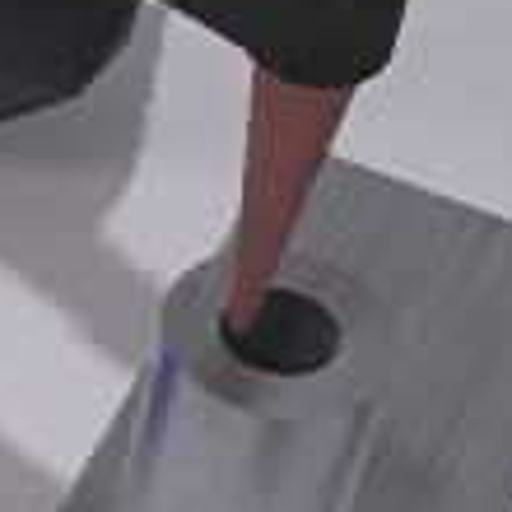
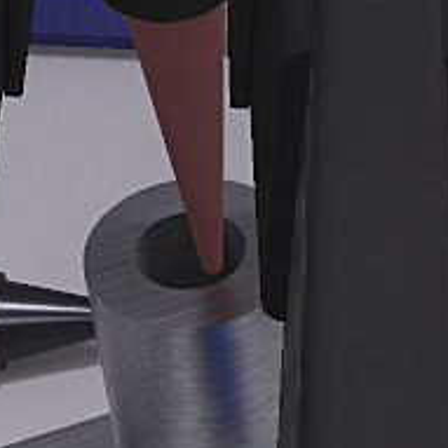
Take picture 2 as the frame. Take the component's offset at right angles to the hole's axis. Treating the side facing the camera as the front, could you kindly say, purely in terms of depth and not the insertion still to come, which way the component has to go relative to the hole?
Toward the back
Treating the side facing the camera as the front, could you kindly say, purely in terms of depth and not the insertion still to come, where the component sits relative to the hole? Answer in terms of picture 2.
In front of it
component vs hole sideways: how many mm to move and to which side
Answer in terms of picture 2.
2 mm, left
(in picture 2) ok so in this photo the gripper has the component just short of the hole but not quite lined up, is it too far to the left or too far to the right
too far to the right
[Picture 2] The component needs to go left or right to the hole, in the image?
Left
